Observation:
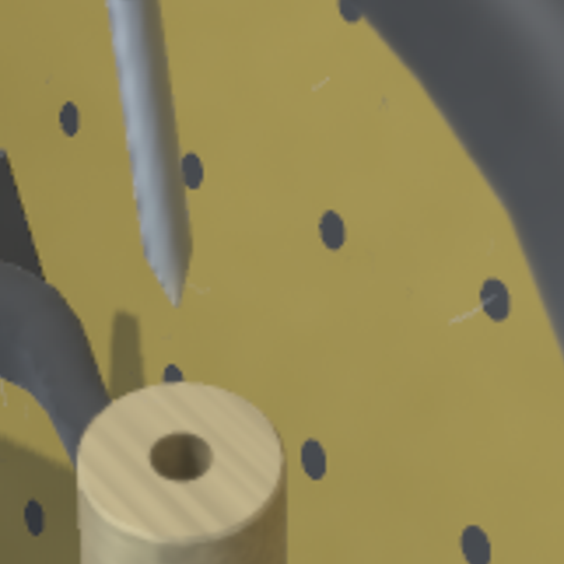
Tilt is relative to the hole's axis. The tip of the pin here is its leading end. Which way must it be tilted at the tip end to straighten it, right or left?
left
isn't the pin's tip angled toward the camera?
no
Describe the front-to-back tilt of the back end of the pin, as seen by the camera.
Leaning toward the camera
